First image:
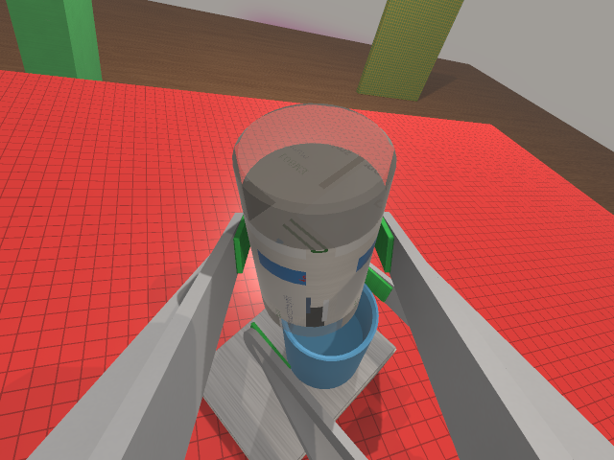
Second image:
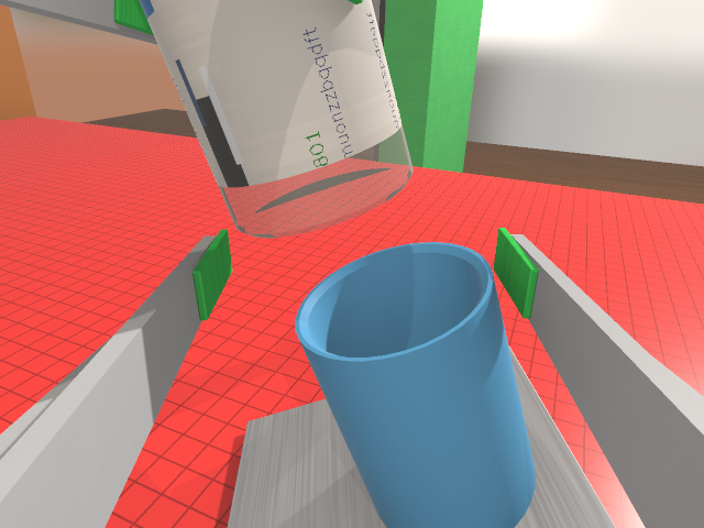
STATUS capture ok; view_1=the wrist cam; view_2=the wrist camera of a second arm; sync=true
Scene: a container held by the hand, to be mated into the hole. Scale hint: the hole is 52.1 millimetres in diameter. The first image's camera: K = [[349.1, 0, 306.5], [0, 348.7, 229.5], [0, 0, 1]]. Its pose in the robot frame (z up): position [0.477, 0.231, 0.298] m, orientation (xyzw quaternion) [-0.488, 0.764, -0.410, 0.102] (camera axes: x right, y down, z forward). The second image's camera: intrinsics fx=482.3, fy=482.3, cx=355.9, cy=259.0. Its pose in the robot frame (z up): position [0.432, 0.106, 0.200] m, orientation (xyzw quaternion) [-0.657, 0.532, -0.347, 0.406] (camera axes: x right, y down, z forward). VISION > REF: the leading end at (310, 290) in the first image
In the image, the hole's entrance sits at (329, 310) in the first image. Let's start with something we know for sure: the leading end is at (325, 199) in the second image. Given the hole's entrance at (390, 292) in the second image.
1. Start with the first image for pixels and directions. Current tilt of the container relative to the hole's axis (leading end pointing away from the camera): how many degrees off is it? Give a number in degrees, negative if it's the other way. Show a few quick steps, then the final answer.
If it were straight, the container would be seen about 25° from end-on
It's seen about 27° from end-on
Its back end leans 27 - 25 = 2° away from the camera, so its leading end points toward the camera
Answer: -2
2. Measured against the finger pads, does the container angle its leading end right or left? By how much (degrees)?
0 deg
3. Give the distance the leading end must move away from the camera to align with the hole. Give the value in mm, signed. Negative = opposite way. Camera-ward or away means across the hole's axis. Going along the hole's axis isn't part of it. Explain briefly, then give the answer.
The first image: leading end at (310, 290), hole at (329, 310)
The second image: leading end at (325, 199), hole at (390, 292)
Let g be the gap along the axis, d the offset away from the first image's camera, and s the offset to the right in the first image
s ≈ -11.5 mm
In the first image it looks 8.4 mm out along the axis: 0.38 g + 0.92 d + 0.07 s = 8.4
In the second image it looks 30.1 mm out along the axis: 0.86 g + 0.3 d - 0.4 s = 30.1
Solving: g = 30.6 mm, d = -2.6 mm
Answer: 2.6
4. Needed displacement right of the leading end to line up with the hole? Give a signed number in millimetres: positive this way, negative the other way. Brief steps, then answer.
Leading end at (310, 290), hole at (329, 310)
Gap along the axis ≈ 30.4 mm
Pushed straight in, it lands at (310, 312)
Its miss has a component of 19.3 px left
Scale that way ≈ 1.68 px/mm
Offset = 19.3 / 1.68 = 11.5 mm
Answer: 11.5
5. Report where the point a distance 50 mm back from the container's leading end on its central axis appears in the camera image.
(312, 234)
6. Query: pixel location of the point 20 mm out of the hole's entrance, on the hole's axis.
(331, 296)
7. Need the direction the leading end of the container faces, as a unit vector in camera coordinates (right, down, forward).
[0.00, 0.60, 0.80]
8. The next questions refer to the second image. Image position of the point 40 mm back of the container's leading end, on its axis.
(275, 49)
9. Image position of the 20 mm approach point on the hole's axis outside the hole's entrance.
(369, 232)
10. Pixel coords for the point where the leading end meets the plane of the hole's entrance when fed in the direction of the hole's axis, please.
(358, 289)
